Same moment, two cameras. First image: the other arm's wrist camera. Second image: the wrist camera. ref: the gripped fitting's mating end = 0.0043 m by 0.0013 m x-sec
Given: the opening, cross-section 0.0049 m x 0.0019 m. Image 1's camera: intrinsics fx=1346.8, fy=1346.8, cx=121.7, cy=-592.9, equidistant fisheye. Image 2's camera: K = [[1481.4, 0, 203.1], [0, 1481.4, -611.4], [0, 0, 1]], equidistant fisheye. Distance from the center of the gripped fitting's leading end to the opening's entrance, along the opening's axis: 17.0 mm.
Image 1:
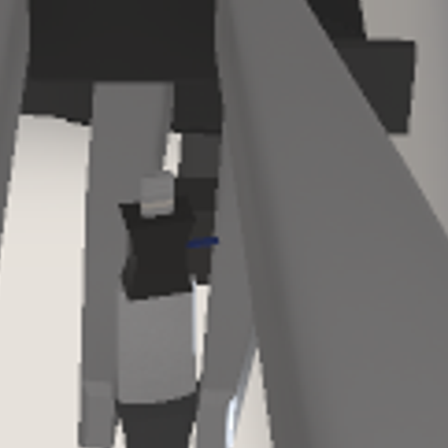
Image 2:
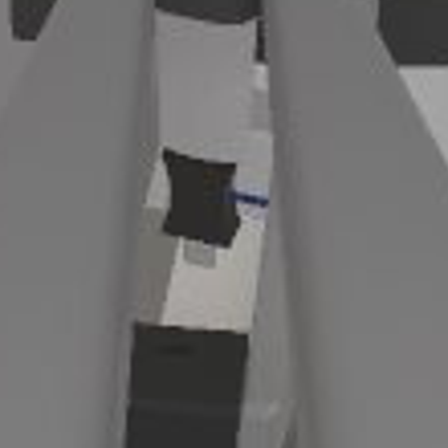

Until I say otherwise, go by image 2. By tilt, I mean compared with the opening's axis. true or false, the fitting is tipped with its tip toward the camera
false
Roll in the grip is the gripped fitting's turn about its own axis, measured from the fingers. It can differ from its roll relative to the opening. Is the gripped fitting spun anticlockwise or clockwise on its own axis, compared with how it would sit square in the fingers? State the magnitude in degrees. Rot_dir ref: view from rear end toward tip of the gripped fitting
Unclear from this view: somewhere between 25.0° clockwise and 22.0° anticlockwise. A closer look or another angle would help.
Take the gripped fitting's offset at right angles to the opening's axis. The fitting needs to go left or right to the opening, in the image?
Left
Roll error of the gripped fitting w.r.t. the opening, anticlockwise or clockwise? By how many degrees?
Can't tell exactly from this view: somewhere between 22.0° clockwise and 25.0° anticlockwise. A closer look or another angle would help.
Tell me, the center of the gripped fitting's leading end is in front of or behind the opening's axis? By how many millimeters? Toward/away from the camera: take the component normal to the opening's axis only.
in front, 2 mm
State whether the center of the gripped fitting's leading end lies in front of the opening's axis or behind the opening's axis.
in front
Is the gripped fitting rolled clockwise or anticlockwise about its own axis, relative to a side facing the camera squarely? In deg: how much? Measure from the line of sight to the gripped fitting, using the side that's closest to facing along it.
Unclear from this view: probably between 34.0° clockwise and 13.0° anticlockwise. I'd look again from closer, or from another side.
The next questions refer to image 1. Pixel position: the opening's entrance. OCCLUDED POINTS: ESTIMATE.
(131, 65)
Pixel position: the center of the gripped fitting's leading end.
(157, 173)
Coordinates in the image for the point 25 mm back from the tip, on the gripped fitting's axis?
(157, 306)
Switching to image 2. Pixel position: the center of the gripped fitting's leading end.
(199, 263)
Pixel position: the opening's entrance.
(174, 348)
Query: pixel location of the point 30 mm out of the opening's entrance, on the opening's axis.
(177, 177)
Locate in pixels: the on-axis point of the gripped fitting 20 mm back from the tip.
(203, 152)
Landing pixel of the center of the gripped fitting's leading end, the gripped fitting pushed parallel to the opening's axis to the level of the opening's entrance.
(197, 356)
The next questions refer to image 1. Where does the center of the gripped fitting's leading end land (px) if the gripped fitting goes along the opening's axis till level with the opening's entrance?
(158, 60)
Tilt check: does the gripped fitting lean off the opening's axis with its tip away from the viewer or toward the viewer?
toward
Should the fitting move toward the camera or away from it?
toward
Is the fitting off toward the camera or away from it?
away
